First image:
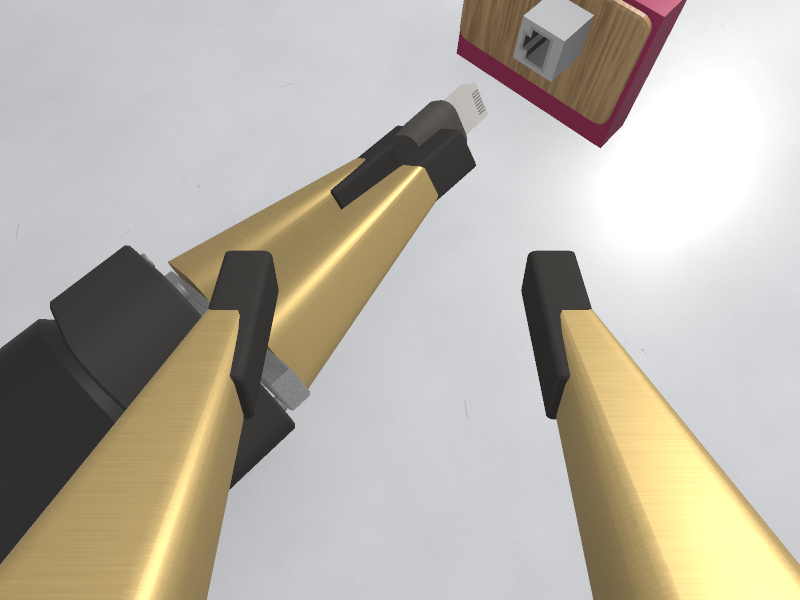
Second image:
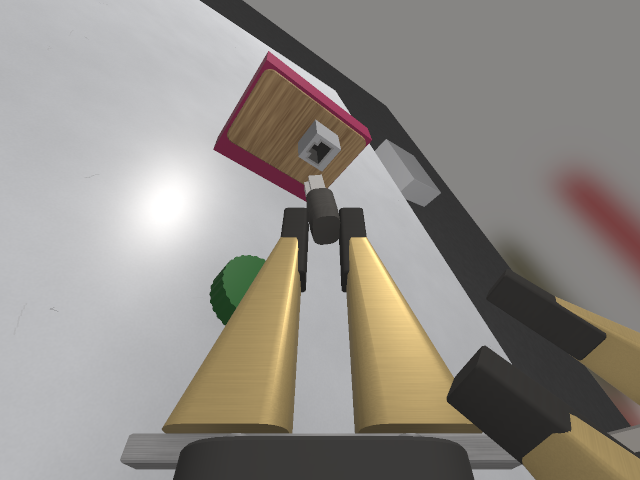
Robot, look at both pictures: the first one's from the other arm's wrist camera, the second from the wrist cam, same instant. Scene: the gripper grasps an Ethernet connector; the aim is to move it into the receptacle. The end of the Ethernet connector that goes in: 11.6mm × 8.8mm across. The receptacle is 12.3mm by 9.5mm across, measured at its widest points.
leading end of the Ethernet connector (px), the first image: (474, 99)
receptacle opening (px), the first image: (537, 49)
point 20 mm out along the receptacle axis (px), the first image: (502, 80)
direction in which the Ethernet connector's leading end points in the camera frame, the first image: [0.62, -0.66, 0.42]
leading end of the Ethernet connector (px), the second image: (315, 184)
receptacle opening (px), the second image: (319, 153)
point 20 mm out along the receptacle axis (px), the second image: (322, 172)
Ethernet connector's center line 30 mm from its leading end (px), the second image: (324, 223)
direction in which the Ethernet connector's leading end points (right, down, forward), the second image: [-0.16, -0.66, 0.73]
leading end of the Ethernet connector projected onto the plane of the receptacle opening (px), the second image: (312, 154)
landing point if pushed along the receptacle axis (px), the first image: (529, 52)

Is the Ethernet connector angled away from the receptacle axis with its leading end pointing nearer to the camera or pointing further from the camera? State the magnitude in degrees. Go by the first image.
further, 5°

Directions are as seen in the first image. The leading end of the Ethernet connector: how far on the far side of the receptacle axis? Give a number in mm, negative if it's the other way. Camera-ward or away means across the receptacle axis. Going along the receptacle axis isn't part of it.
3.9

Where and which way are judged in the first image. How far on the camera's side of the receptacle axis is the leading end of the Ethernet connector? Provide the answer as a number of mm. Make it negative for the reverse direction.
-3.9

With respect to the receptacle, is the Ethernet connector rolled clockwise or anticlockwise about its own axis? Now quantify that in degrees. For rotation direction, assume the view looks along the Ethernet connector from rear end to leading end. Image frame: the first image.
anticlockwise, 38°
